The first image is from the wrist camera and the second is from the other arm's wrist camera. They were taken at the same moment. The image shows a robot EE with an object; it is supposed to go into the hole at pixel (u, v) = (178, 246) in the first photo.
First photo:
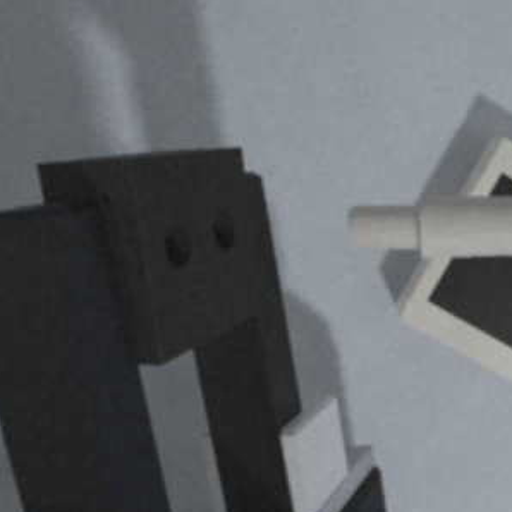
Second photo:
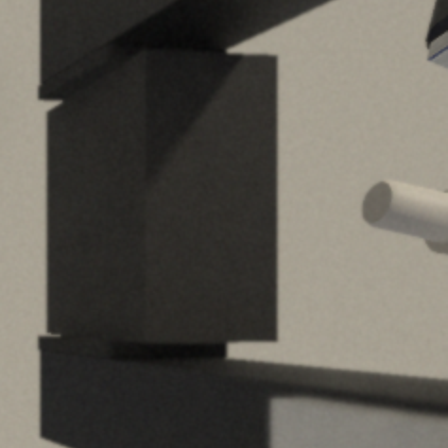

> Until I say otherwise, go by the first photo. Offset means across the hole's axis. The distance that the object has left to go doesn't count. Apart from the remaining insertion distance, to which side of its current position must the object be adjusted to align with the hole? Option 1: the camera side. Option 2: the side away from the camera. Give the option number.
1
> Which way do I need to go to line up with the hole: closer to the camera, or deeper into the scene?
Closer to the camera.
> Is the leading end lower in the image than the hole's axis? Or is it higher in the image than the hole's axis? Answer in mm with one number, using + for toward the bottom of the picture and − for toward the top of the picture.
-2
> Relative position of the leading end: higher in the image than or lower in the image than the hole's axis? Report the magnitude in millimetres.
higher, 2 mm
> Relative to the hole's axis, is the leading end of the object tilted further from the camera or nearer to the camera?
nearer
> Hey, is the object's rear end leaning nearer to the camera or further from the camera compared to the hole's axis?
further
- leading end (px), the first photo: (350,227)
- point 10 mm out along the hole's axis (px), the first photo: (235,245)
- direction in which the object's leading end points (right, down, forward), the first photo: [-1.00, 0.01, 0.03]
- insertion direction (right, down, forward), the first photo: [-0.97, -0.01, 0.24]
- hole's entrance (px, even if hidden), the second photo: (199,156)
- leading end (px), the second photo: (376,202)
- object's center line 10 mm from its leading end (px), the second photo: (442,217)
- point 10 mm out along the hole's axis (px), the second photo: (269,157)
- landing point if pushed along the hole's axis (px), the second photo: (193,199)
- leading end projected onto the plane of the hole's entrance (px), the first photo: (196,230)
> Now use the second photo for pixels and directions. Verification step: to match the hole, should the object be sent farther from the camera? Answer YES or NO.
NO
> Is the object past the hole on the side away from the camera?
Yes
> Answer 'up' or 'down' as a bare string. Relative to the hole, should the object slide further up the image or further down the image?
up
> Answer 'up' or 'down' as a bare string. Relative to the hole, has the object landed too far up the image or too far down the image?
down
